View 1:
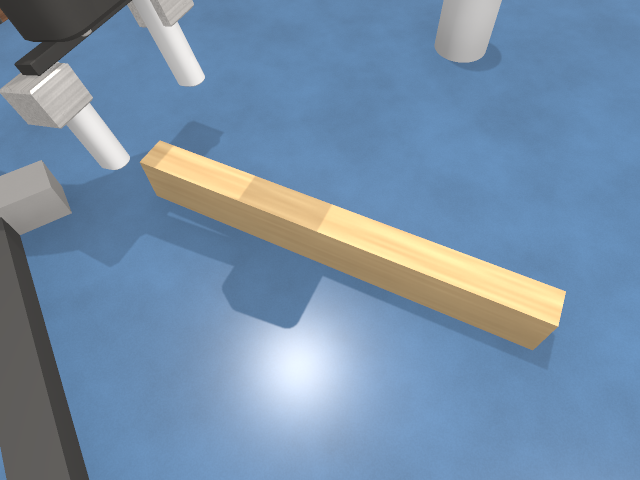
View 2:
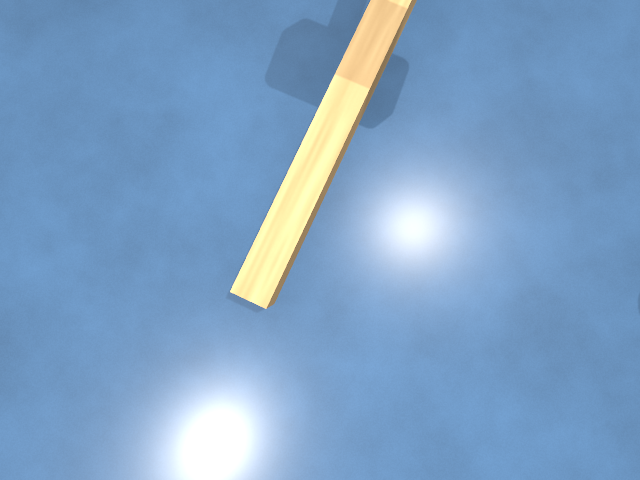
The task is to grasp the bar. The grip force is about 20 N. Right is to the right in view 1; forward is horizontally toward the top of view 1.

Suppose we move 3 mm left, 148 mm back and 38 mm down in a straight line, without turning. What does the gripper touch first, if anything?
The bar
